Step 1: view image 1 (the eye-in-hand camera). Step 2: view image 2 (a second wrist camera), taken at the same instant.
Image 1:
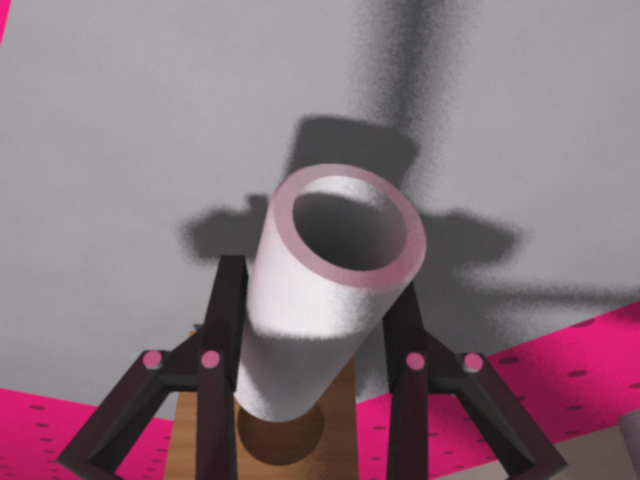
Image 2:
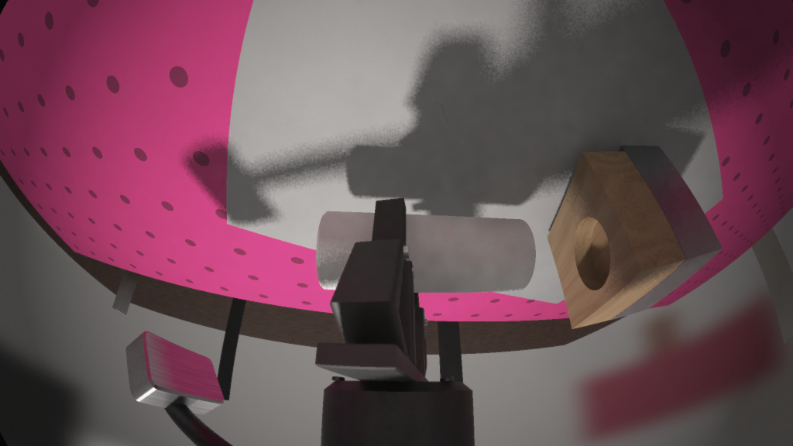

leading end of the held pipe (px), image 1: (277, 372)
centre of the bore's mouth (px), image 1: (281, 418)
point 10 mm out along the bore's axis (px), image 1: (279, 412)
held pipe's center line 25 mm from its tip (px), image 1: (288, 349)
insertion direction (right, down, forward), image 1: [-0.01, 0.59, 0.81]
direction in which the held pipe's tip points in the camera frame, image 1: [-0.23, 0.57, 0.79]
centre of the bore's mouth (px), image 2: (590, 253)
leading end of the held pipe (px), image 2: (517, 255)
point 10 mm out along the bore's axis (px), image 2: (576, 256)
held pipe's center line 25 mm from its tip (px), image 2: (476, 254)
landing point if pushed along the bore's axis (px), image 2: (588, 245)
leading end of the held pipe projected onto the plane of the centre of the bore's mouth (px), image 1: (282, 407)
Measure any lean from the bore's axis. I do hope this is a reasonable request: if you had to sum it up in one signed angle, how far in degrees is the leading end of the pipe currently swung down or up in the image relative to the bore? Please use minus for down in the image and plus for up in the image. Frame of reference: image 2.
-6°
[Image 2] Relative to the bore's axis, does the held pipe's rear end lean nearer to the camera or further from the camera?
nearer
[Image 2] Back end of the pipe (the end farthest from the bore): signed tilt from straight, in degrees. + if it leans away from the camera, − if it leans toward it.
-12°
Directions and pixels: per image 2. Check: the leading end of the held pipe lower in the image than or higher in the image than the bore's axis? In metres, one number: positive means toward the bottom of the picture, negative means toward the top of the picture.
-0.005
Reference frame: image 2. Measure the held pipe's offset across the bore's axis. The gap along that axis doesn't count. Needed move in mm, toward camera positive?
2 mm
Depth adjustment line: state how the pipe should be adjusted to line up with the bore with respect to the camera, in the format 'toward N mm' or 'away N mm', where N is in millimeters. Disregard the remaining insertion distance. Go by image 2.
toward 2 mm
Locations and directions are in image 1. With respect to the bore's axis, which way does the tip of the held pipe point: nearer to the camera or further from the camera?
further
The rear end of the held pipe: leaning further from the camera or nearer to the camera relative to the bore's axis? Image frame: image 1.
nearer
